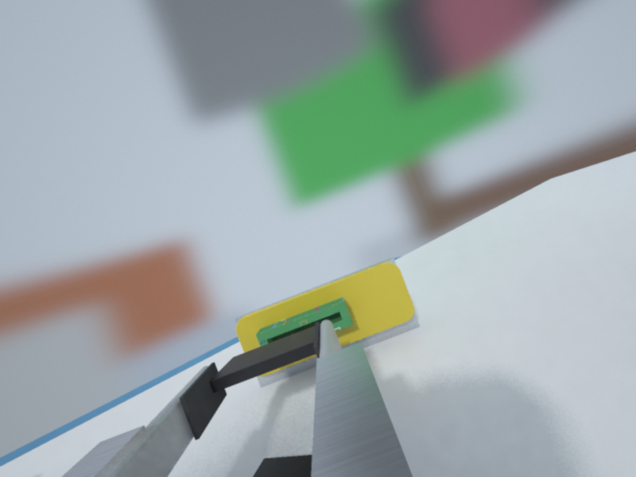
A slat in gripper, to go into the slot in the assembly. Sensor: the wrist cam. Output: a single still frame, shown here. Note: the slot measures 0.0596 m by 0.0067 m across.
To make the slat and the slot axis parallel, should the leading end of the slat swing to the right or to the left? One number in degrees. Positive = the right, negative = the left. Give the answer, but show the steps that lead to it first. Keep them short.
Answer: Leading end at [278, 344]
30 mm back along its center line: [267, 362]
If it were straight, that would be at [269, 366]
The difference has a component of 2.8 px to the left
At about 1.91 px/mm, that's 2.8 / 1.91 = 1.5 mm
Its tail end leans asin(1.5 / 30) = 3° that way, so its leading end points to the right
Answer: -3
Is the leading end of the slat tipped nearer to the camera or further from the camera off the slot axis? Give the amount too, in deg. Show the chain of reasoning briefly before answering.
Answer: If it were straight, the slat would be seen about 22° from end-on
It's seen about 20° from end-on
Its tail end leans 22 - 20 = 2° nearer to the camera, so its leading end points further from the camera
Answer: Further, 2°
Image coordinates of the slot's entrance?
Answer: [304, 329]
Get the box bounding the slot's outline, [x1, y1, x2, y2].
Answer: [266, 311, 342, 347]
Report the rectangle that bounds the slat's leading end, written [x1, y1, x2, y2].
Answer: [233, 323, 324, 366]
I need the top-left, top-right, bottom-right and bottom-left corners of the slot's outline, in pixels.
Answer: [266, 339], [339, 311], [342, 320], [269, 347]
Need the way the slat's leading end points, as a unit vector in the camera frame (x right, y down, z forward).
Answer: [0.03, 0.06, 1.00]
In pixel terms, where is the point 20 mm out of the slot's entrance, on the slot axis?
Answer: [302, 339]
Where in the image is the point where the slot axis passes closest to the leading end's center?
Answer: [300, 348]
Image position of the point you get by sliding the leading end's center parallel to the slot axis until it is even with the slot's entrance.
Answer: [286, 326]
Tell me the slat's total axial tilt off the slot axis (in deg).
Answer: 4°
